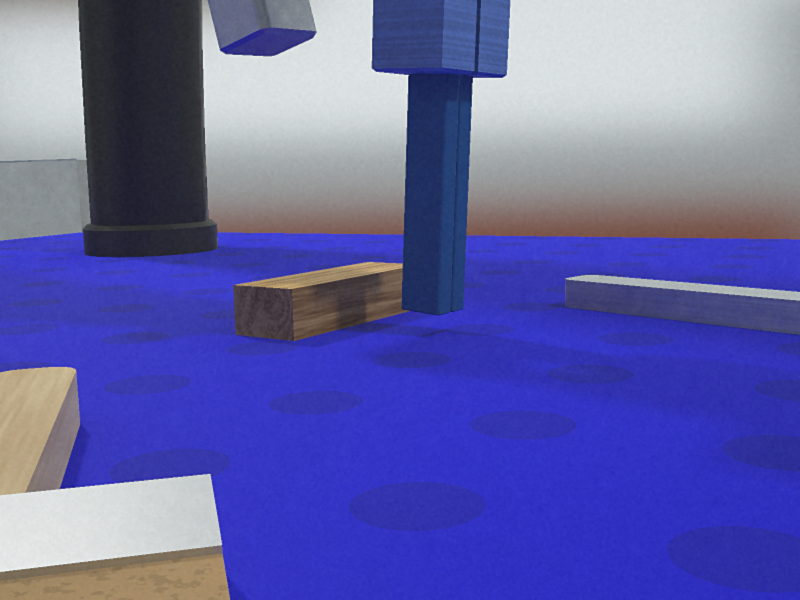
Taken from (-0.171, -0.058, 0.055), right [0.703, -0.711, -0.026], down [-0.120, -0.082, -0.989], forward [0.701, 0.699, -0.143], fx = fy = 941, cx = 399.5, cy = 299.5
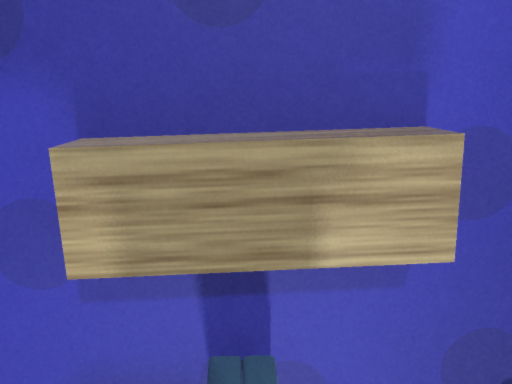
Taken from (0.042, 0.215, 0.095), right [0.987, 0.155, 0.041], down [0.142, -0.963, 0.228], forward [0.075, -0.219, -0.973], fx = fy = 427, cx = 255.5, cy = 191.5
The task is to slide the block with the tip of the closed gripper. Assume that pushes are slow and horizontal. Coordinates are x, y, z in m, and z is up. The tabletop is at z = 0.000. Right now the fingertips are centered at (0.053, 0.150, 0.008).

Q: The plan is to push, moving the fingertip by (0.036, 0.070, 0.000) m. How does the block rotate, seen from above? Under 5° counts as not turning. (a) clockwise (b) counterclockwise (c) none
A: b
